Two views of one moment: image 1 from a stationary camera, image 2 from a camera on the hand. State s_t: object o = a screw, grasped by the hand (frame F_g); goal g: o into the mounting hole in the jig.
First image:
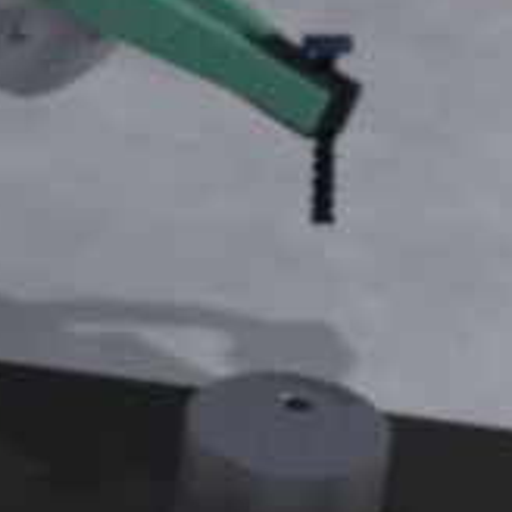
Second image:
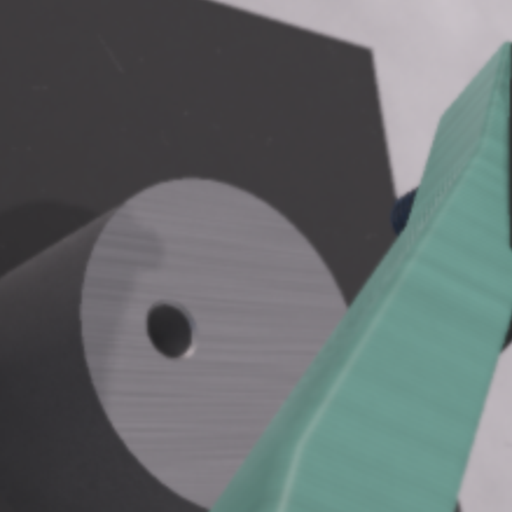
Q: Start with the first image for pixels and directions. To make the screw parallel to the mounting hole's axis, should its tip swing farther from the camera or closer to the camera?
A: Farther

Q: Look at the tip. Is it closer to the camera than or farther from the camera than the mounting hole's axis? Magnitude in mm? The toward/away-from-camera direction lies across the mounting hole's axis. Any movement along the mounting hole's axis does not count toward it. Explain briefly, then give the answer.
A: The first image: tip at [322, 223], mounting hole at [297, 402]
The second image: tip at [414, 221], mounting hole at [172, 329]
Let g be the gap along the axis, d the offset away from the first image's camera, and s the offset to the right in the first image
s ≈ -0.2 mm
In the first image it looks 41.2 mm out along the axis: 0.87 g + 0.5 d = 41.2
In the second image it looks 27.8 mm out along the axis: 0.6 g - 0.74 d + 0.32 s = 27.8
Solving: g = 47.1 mm, d = 0.5 mm
Final answer: Farther, 0.5 mm

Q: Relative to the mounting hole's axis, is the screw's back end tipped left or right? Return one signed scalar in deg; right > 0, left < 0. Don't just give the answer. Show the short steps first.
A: Tip at [322, 223]
30 mm back along its center line: [325, 92]
If it were straight, that would be at [339, 102]
The difference has a component of 14.9 px left
At about 4.5 px/mm, that's 14.9 / 4.5 = 3.3 mm
Its back end leans asin(3.3 / 30) = 6° that way, so its tip points right
Final answer: -6
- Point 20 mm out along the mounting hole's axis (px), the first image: [307, 328]
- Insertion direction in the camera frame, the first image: [-0.07, 0.88, 0.46]
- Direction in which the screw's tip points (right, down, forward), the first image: [-0.01, 0.99, 0.13]
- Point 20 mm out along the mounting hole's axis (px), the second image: [262, 290]
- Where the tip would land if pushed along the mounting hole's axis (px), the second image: [168, 330]
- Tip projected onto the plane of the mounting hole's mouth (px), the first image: [296, 401]

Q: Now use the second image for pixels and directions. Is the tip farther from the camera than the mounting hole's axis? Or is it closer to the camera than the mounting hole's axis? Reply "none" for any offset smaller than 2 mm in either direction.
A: none
